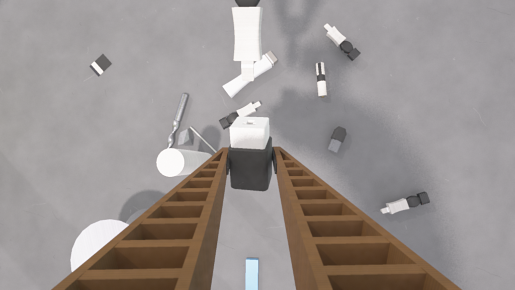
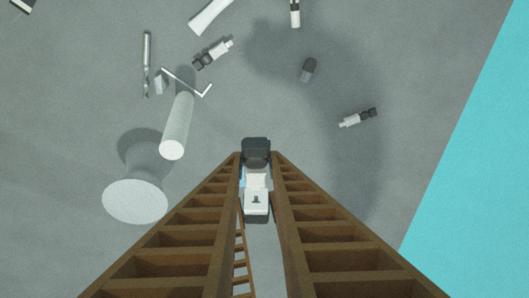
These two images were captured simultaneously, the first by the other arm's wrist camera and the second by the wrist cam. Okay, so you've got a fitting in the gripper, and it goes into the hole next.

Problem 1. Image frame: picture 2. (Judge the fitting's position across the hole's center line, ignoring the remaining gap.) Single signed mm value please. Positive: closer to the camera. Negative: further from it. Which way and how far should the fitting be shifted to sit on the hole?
2
